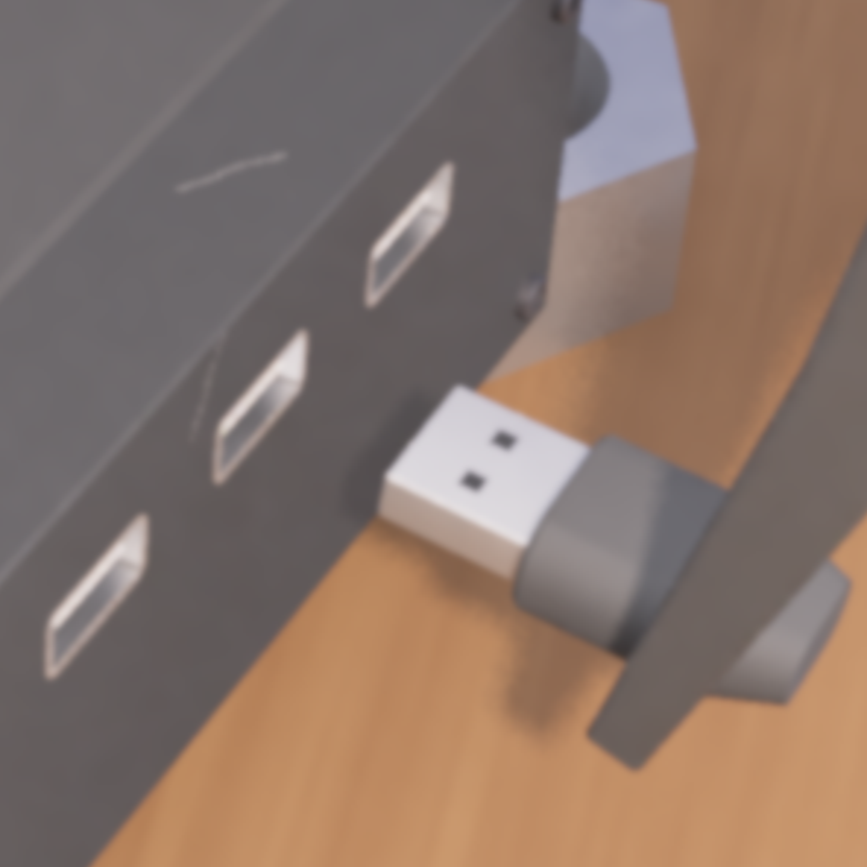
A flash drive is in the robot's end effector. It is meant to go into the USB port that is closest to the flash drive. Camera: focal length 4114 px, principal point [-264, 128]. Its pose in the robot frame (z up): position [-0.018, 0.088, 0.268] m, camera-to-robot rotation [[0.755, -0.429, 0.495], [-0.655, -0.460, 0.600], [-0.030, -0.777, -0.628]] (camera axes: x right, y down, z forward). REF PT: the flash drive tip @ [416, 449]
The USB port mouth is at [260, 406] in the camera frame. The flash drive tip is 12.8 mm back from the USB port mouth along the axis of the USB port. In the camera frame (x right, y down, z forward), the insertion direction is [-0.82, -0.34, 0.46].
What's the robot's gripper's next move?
Swing the flash drive's rear end 3° up in the image and 4° closer to the camera, pivoting on its tip. Move the flash drive 0.0017 m down in the image. Then slide it straight in.
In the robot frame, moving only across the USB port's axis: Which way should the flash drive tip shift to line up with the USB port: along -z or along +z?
-z
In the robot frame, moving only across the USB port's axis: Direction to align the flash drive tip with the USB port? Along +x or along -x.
-x
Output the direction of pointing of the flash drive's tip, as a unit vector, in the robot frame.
[-0.26, 0.96, 0.09]
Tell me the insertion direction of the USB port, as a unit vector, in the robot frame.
[-0.24, 0.97, 0.00]
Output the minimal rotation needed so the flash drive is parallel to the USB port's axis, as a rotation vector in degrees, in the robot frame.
[-5, -1, -1]
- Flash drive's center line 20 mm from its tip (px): [656, 564]
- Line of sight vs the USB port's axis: 71°
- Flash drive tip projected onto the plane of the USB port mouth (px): [269, 387]
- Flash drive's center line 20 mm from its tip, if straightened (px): [657, 550]
